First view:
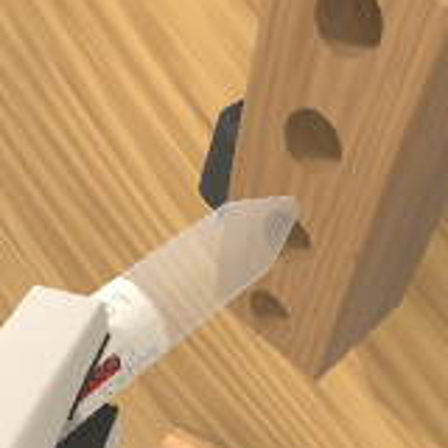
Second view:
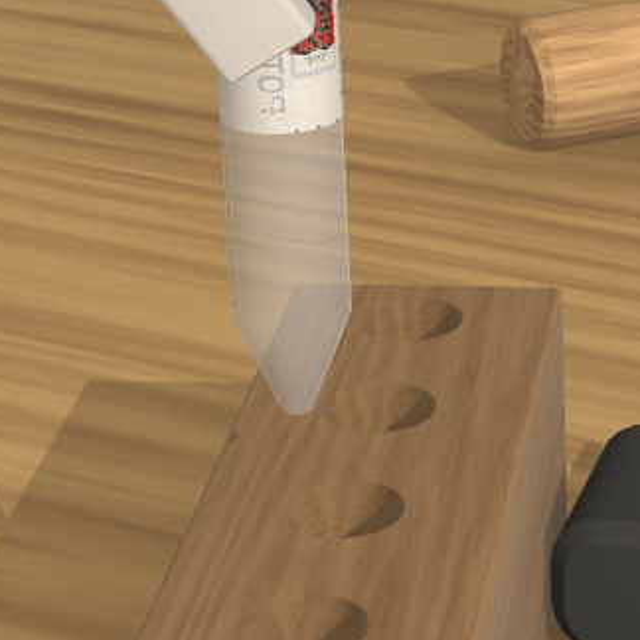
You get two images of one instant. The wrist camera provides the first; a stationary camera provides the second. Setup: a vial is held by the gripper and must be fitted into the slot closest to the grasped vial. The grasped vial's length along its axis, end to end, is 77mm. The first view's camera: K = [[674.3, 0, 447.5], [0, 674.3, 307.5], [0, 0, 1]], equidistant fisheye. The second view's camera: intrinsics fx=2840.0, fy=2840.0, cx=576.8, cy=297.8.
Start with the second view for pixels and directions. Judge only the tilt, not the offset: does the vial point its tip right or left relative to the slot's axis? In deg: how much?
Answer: 1° left

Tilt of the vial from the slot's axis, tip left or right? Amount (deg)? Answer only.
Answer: 1° left

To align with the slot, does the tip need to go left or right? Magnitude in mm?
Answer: 5.1 mm right

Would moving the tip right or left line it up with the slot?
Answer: right

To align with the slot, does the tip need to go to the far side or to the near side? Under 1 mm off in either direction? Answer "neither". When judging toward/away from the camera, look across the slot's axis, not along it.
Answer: near side

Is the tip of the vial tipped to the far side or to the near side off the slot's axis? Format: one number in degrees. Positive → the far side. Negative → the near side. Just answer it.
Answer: -3

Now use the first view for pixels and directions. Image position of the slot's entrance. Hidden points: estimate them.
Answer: (312, 143)

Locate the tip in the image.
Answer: (293, 203)

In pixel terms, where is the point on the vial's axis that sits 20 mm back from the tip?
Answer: (219, 256)

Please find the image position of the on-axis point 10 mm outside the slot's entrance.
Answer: (278, 162)

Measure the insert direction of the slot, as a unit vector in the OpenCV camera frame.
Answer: [0.52, -0.53, 0.68]

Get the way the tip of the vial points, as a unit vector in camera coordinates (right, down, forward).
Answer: [0.53, -0.56, 0.64]

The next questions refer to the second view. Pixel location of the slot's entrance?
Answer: (344, 508)

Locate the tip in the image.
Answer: (297, 409)

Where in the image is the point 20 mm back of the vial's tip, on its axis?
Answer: (289, 260)

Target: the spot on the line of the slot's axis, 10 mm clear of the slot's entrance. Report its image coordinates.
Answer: (339, 437)

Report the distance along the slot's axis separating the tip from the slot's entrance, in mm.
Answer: 10.8

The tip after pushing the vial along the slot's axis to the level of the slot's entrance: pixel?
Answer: (302, 485)

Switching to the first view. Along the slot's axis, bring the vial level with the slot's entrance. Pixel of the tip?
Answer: (328, 181)
